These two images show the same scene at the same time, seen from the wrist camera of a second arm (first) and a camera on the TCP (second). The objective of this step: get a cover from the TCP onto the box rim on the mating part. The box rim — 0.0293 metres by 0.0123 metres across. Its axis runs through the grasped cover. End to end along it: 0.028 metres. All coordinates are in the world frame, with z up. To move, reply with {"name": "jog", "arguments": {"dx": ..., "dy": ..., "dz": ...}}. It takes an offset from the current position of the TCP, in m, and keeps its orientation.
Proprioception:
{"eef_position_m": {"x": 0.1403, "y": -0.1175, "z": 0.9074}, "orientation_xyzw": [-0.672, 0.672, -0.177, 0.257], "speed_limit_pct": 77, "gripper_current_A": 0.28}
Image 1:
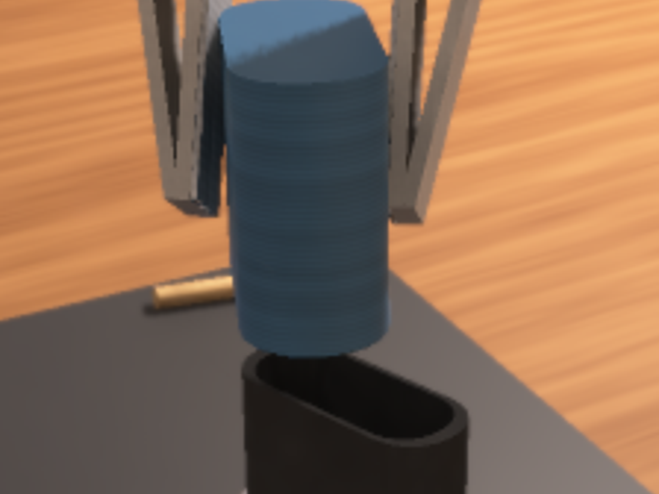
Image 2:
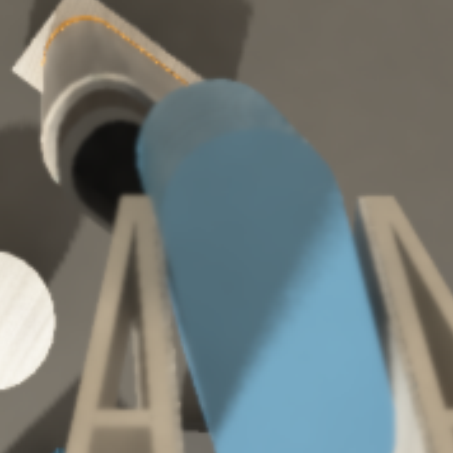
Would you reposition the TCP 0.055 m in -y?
{"name": "jog", "arguments": {"dx": 0.0000, "dy": -0.0550, "dz": 0.0000}}

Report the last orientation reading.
[-0.672, 0.672, -0.177, 0.257]
